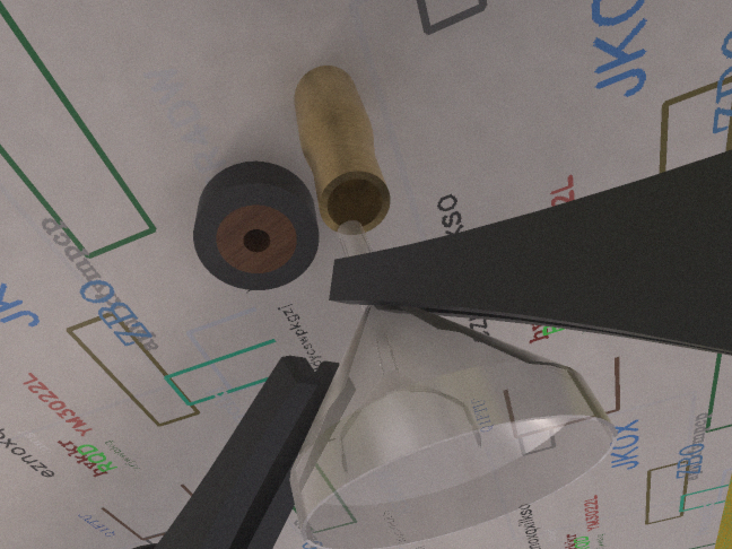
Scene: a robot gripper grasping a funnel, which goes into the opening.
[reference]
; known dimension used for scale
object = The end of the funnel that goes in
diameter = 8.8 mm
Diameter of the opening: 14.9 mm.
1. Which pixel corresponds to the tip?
(349, 230)

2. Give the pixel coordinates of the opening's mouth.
(354, 204)

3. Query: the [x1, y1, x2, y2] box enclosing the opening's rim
[327, 178, 382, 228]

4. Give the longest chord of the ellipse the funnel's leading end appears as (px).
26 px

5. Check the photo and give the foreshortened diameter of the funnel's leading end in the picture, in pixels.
17 px

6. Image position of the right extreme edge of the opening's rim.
(381, 196)

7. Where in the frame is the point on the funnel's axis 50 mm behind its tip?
(411, 382)

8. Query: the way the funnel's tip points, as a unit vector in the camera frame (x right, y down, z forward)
[-0.22, -0.77, 0.60]

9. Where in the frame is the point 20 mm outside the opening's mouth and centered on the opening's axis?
(365, 244)

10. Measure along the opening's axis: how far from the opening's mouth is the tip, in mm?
1.0 mm

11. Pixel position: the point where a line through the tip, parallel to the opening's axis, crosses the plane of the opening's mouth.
(349, 228)

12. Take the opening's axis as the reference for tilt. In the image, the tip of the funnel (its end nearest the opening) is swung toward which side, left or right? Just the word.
left

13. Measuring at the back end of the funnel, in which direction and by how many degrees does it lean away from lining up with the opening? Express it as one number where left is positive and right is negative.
-6°

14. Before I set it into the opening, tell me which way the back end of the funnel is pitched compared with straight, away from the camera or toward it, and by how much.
Away from the camera by 14°

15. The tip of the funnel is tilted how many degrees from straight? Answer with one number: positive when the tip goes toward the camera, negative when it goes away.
+14°

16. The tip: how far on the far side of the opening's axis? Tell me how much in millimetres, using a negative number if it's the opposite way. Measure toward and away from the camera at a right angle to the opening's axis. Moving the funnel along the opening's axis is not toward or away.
6.8

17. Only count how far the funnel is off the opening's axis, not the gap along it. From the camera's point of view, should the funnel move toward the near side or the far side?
Toward the near side.
